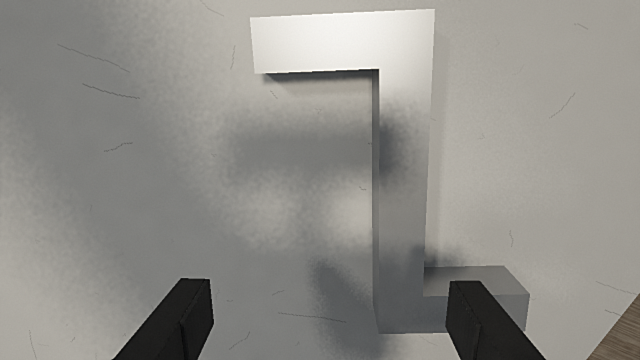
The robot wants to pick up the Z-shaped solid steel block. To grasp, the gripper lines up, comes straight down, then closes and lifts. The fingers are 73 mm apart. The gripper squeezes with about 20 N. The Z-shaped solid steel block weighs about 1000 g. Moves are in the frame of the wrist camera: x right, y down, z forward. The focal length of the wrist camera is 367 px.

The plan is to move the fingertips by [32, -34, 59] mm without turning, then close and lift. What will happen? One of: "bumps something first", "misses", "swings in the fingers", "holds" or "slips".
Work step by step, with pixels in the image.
Open fingertips: [316, 189] and [472, 189]
Their height above the table: 11 mm
Way in: clear.
The fingers overlap it by 15 mm from their tips.
Width at the pads: 20 mm
Once gripped, the pads press on it head-on.
Weight: about 1000 g
Center of mass: [397, 183], 4 mm horizontally from the middle of where it's gripped
The pads can hold that.
Answer: holds
